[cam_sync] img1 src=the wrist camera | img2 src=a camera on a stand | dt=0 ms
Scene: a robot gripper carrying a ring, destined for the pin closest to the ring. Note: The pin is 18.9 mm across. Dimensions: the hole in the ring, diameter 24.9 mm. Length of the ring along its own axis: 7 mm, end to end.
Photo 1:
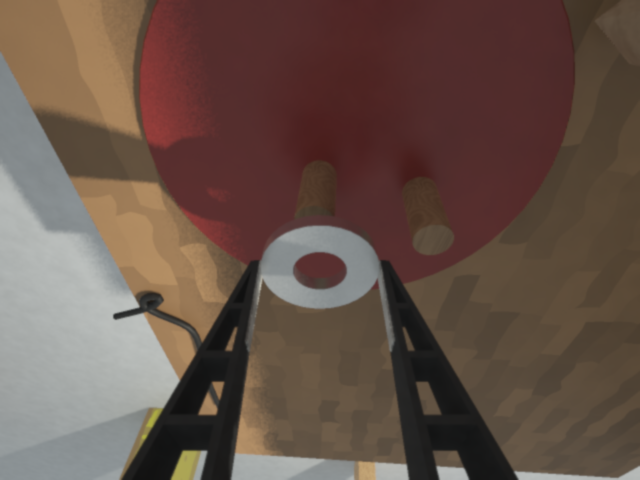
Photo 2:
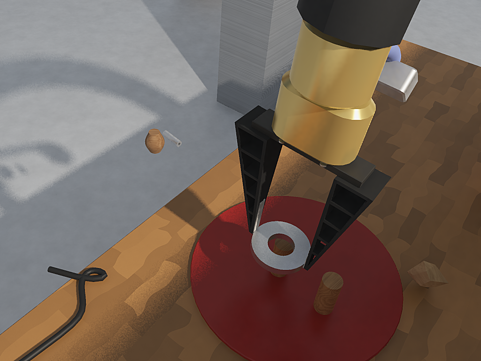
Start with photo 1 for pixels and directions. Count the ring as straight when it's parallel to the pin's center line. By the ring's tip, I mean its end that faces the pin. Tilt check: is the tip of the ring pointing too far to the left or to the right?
left
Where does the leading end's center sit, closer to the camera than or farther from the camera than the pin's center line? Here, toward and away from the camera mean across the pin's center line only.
Farther
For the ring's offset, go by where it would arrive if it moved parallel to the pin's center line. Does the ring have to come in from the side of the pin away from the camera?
Yes
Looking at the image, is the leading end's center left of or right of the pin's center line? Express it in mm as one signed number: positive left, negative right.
-4.4
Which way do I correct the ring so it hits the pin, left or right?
left
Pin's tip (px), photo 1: [314, 222]
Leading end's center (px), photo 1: [320, 260]
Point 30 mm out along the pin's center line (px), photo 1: [308, 269]
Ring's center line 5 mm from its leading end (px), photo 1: [320, 267]
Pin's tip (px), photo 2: [284, 243]
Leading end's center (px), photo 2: [279, 249]
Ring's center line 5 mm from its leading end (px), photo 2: [280, 246]
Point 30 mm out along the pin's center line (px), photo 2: [289, 221]
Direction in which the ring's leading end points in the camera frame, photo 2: [-0.13, 0.70, 0.70]
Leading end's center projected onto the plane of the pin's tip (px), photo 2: [278, 255]
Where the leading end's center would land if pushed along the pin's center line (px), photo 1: [320, 248]
